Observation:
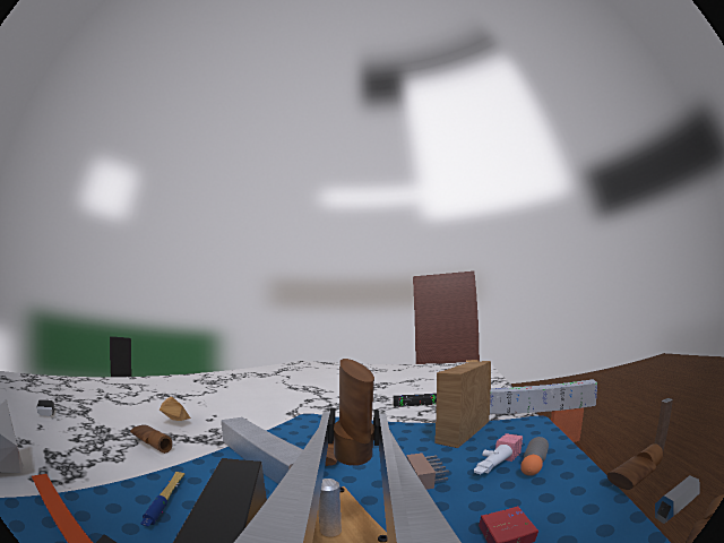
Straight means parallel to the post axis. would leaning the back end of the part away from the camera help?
yes
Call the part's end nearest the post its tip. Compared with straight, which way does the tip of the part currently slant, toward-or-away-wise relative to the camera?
Away from the camera
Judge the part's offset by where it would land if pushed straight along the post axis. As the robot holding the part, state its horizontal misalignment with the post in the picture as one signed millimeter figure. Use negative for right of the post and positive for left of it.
-14.7 mm
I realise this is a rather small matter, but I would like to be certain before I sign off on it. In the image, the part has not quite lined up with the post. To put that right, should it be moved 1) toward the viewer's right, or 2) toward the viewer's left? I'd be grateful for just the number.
2
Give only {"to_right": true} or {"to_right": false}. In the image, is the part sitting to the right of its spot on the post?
{"to_right": true}
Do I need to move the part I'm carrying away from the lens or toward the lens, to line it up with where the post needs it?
I need to move it away from the lens.
